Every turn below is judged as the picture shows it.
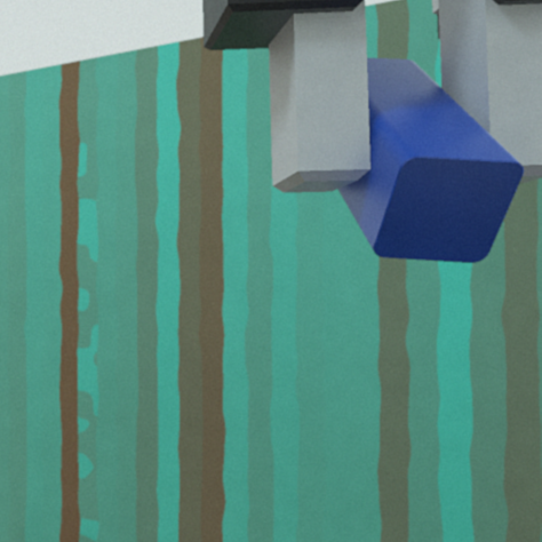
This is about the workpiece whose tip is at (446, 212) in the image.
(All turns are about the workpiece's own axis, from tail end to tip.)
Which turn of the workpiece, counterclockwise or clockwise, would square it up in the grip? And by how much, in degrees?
4° counterclockwise
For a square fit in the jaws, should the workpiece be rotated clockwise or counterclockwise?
Counterclockwise
